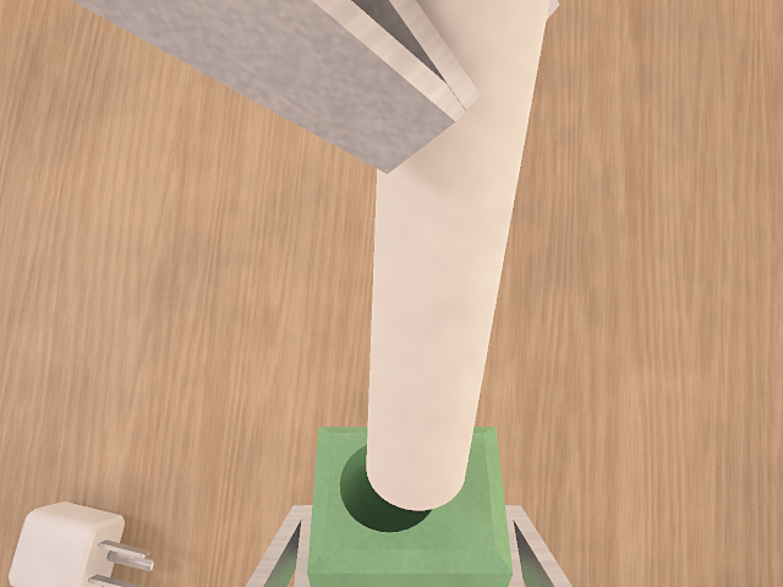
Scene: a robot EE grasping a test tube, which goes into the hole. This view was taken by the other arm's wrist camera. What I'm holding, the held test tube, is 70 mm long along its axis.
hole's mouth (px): (389, 483)
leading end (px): (415, 472)
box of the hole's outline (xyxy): [339, 439, 438, 531]
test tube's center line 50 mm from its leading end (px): (453, 113)
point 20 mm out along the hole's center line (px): (389, 408)
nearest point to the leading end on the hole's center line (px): (389, 454)
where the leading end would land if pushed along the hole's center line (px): (413, 500)
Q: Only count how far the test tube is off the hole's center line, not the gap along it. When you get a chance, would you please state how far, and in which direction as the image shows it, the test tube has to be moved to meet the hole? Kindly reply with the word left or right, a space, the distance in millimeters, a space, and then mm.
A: left 3.5 mm
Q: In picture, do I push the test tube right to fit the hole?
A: No
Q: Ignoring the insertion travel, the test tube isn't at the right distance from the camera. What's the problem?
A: It's too close to the camera.
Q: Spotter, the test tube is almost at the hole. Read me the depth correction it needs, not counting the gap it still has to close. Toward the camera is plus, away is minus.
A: -2.5 mm
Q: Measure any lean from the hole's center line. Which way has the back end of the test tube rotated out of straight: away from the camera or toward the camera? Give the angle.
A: Away from the camera, 10.4°
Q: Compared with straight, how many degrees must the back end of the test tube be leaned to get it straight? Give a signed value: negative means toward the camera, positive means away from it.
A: -10.4°
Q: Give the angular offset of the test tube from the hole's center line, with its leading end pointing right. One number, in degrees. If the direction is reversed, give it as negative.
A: -2.0
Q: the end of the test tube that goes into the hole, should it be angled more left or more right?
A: right
